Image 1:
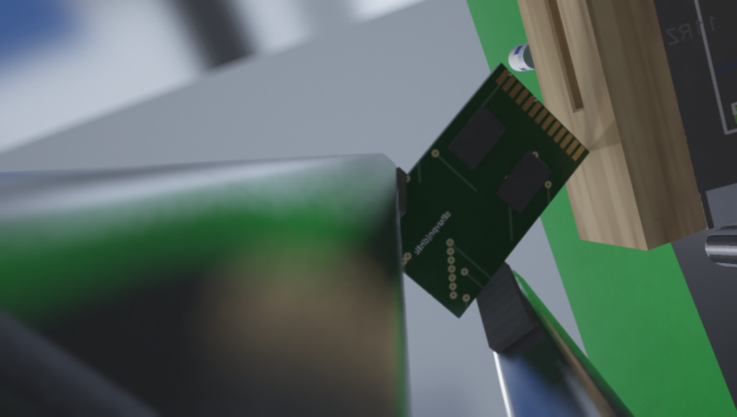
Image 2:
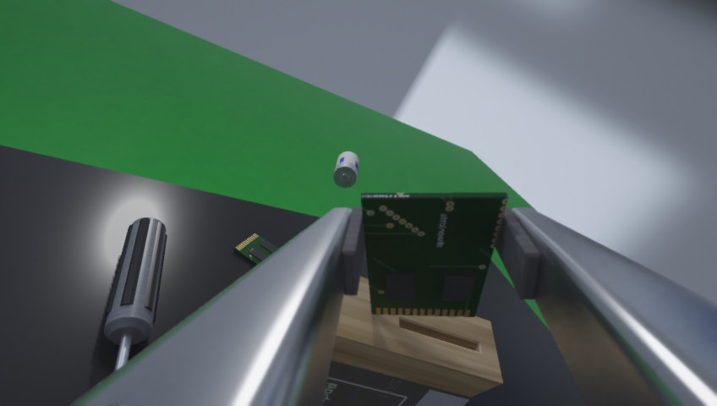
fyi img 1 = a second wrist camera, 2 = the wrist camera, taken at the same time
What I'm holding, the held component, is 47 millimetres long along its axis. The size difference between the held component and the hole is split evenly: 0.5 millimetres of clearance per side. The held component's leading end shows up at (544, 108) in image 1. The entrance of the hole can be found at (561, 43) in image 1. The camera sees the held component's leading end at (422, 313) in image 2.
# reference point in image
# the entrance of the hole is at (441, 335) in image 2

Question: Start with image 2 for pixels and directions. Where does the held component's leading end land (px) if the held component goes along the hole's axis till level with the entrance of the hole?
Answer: (407, 324)
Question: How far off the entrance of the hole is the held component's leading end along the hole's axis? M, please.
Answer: 0.0076 m
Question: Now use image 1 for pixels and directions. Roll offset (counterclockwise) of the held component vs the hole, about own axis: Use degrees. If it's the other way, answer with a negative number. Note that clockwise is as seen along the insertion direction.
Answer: -1
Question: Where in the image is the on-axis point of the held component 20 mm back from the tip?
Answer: (488, 179)
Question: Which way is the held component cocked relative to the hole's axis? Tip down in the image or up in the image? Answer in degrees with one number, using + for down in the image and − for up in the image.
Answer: -32
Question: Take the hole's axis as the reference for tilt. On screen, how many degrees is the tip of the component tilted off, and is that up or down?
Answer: 32°, up
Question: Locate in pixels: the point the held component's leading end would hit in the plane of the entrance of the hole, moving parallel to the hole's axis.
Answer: (575, 99)
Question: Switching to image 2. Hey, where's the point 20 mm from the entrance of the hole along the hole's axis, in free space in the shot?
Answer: (487, 307)
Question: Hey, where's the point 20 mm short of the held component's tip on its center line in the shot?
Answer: (425, 272)
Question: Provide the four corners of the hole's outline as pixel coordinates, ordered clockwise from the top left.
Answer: (400, 318), (479, 343), (480, 351), (400, 326)
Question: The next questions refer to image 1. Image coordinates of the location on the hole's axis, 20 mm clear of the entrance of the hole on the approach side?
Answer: (477, 66)
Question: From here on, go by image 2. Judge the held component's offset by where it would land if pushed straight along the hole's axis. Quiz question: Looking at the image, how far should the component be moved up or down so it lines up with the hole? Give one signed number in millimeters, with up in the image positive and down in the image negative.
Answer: -7.9 mm
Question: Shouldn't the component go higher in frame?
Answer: No
